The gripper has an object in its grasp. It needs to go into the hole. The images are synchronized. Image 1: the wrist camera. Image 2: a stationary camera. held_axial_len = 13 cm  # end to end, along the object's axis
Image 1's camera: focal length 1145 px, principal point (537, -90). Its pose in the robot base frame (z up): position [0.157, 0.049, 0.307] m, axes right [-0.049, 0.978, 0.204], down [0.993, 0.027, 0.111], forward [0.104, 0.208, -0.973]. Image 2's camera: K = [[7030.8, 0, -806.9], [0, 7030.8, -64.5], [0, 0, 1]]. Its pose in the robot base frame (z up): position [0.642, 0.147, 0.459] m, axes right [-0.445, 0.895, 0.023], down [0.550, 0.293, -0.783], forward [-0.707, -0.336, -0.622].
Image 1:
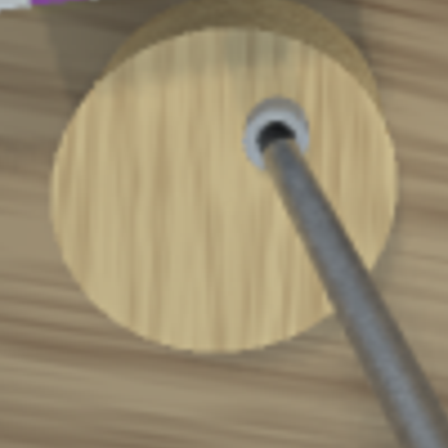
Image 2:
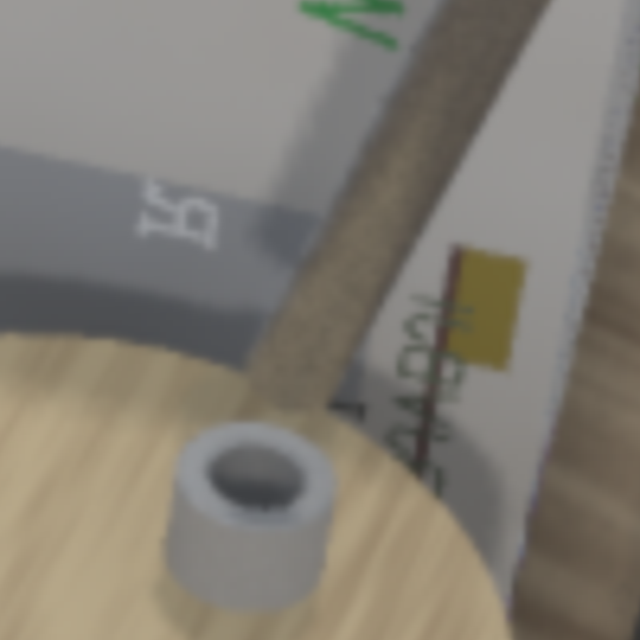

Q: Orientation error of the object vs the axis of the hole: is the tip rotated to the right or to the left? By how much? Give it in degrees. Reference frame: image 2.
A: left, 11.6 degrees
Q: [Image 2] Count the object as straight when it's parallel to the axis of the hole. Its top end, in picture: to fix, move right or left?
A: left
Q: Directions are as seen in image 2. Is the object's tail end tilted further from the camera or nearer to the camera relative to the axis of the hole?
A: nearer
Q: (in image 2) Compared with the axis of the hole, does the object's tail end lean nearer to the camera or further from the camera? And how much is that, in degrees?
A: nearer, 12.2 degrees
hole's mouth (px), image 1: (275, 140)
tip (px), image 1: (282, 156)
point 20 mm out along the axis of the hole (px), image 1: (273, 174)
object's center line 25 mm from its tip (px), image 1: (315, 221)
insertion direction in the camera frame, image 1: [-0.20, -0.11, 0.97]
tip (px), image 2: (291, 374)
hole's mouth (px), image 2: (257, 473)
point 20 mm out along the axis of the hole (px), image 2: (287, 285)
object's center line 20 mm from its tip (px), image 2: (367, 232)
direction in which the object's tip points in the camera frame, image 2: [-0.17, 0.59, 0.79]
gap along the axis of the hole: 10.9 mm
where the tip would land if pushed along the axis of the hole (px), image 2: (274, 476)
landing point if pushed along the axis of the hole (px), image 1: (282, 138)
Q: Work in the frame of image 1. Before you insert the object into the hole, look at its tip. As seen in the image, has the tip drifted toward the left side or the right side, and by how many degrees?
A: The left side, 14.3 degrees
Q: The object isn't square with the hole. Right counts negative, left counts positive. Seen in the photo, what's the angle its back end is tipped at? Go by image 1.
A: -14.3°
